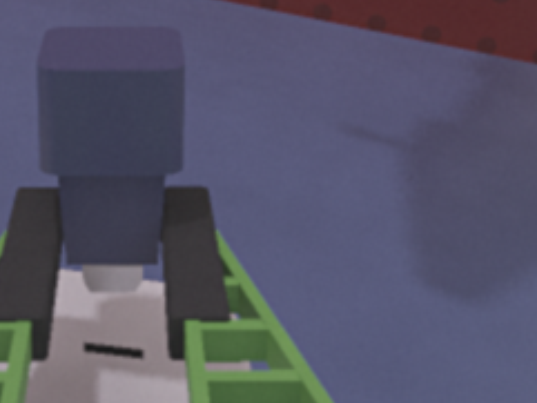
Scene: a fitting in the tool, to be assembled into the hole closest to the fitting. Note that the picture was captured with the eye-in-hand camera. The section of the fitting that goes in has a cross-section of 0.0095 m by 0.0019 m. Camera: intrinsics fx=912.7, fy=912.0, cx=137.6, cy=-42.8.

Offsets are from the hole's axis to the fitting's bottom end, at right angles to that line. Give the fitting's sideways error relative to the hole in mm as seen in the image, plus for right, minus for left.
-2.1 mm

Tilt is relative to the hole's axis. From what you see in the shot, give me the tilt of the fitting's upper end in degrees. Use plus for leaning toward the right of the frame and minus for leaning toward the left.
-10°

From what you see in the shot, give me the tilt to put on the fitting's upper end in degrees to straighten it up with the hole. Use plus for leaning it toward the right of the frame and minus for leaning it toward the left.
10°

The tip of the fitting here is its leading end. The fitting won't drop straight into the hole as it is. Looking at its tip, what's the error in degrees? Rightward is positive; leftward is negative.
+10°

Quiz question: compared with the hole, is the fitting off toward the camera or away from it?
Toward it

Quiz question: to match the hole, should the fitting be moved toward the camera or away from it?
Away from it
